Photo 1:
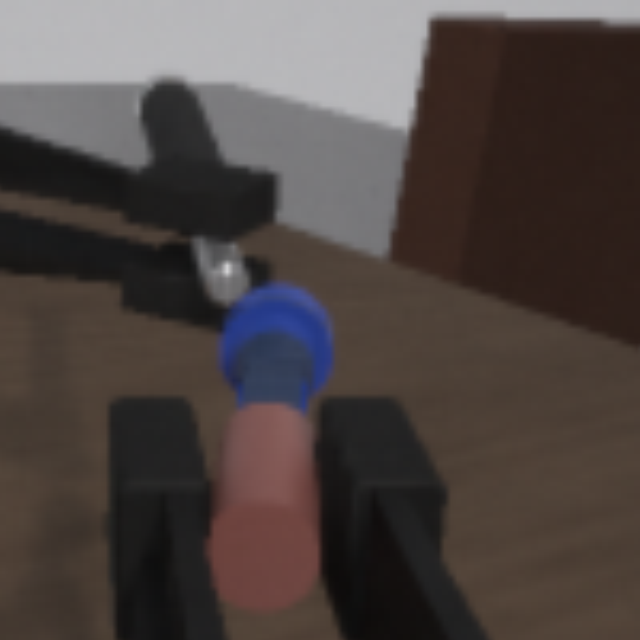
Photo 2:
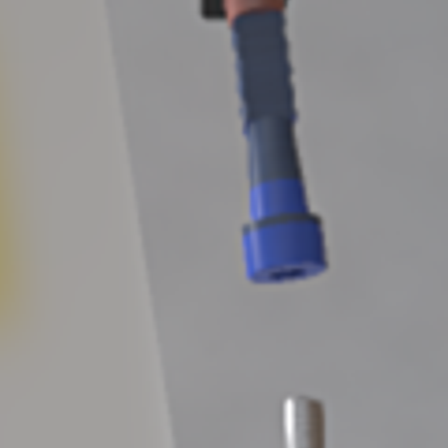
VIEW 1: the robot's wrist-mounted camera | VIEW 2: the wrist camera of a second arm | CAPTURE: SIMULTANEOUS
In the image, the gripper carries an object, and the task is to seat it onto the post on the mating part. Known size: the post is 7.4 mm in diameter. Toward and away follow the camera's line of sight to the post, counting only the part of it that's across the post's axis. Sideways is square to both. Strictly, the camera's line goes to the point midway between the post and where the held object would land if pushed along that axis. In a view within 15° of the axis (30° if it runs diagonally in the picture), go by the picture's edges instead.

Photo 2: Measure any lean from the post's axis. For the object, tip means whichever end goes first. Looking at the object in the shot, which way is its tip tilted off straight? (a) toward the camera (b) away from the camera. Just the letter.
b
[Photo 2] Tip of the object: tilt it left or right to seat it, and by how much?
Left by 4.9°
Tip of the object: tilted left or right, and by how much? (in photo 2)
Right by 4.9°
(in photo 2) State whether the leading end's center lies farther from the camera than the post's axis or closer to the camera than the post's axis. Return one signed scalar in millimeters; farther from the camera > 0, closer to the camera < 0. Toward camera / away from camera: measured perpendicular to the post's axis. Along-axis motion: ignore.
4.2
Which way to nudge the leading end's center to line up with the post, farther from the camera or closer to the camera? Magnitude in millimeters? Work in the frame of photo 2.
4.2 mm closer
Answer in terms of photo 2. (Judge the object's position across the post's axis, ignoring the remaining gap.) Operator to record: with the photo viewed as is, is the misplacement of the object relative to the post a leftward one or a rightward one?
Leftward
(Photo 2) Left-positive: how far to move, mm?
-2.3 mm
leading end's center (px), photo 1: (277, 337)
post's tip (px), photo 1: (227, 287)
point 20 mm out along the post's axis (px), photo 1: (241, 330)
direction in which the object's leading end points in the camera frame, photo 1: [0.15, -0.26, 0.95]
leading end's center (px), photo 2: (287, 274)
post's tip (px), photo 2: (303, 399)
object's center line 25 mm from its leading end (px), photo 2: (272, 151)
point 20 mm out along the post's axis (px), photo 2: (300, 299)
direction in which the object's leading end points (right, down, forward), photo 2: [0.11, 0.99, -0.06]
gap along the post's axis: 26.9 mm
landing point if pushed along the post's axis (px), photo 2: (291, 405)
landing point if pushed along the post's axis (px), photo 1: (254, 278)
